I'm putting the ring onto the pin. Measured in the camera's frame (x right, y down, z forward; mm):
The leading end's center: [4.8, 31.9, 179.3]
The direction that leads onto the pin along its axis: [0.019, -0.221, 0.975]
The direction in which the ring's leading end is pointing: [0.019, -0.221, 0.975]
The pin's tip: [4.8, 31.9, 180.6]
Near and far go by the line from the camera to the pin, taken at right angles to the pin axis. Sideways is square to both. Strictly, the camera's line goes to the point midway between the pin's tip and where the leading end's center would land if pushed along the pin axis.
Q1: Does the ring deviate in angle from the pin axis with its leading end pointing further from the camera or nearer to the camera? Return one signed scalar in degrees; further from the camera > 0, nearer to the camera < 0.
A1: 0
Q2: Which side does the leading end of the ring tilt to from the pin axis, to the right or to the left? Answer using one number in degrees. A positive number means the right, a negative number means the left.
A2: 0
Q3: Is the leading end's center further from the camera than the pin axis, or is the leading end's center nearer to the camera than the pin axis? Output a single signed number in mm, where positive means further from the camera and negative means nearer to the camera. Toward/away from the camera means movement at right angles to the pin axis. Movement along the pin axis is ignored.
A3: -0.3
